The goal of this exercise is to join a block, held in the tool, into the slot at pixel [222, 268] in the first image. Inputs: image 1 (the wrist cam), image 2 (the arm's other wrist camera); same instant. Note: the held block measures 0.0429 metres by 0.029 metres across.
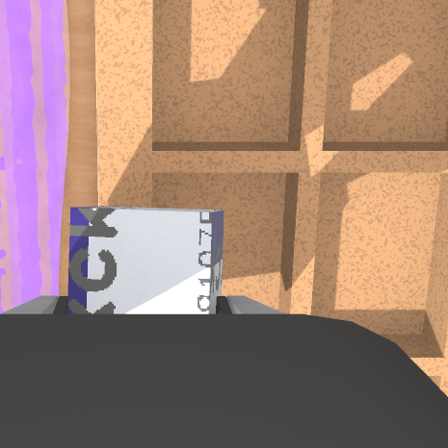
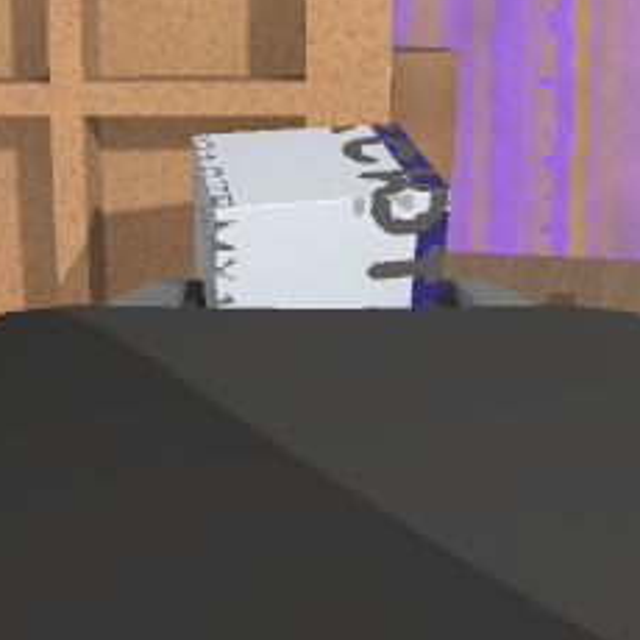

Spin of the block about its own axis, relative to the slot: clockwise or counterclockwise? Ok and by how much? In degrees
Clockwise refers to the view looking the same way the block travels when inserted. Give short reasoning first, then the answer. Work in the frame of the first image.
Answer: Across its leading end, its midline runs from (156,391) to (161,207)
Matched to the slot, that would run from (156,391) to (161,207)
So it's rolled about 0°
Answer: 0°

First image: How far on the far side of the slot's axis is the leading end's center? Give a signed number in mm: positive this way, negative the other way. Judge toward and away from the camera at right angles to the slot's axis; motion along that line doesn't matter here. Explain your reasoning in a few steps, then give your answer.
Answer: The first image: leading end at (159,299), slot at (222,268)
The second image: leading end at (293,263), slot at (195,268)
Let g be the gap along the axis, d the offset away from the first image's camera, and s the offset to the right in the first image
s ≈ -16.3 mm
In the first image it looks 2.4 mm out along the axis: 0.38 g + 0.92 d + 0.12 s = 2.4
In the second image it looks -6.7 mm out along the axis: 0.3 g - 0.77 d + 0.56 s = -6.7
Solving: g = 9.8 mm, d = 0.7 mm
Answer: 0.7

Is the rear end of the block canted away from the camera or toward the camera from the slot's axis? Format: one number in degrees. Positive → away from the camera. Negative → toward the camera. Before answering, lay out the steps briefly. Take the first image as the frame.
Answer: Leading end at (159,299)
10 mm back along its center line: (149,306)
If it were straight, that would be at (160,318)
The difference has a component of 12.3 px toward the camera
At about 4.23 px/mm, that's 12.3 / 4.23 = 2.9 mm
Its rear end leans asin(2.9 / 10) = 17° that way, so its leading end points away from the camera
Answer: -17

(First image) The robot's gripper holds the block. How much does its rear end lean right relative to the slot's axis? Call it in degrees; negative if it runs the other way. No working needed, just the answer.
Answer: -10

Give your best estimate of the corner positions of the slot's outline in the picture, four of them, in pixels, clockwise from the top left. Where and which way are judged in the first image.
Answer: (152,172), (298,172), (287,357), (151,357)

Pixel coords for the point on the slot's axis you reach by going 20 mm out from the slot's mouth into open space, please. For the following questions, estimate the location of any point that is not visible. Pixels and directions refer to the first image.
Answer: (233,302)

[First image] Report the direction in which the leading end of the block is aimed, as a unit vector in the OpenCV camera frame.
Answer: [0.23, 0.02, 0.97]

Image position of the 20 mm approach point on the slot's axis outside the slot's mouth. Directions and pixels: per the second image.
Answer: (178,307)

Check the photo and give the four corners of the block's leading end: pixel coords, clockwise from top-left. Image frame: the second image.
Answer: (192,134), (396,122), (379,369), (200,389)

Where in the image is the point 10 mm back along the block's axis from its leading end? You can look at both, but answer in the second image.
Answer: (308,298)

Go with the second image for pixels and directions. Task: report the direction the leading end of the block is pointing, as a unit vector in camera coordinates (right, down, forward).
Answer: [-0.23, -0.36, 0.91]

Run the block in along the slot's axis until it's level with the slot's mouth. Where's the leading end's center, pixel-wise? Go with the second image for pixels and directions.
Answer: (295,246)

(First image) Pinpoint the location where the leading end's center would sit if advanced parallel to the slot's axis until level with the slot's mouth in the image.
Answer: (158,282)

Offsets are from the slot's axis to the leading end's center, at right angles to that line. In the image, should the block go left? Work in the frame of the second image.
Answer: Yes

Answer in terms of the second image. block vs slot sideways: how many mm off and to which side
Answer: 14.2 mm, right
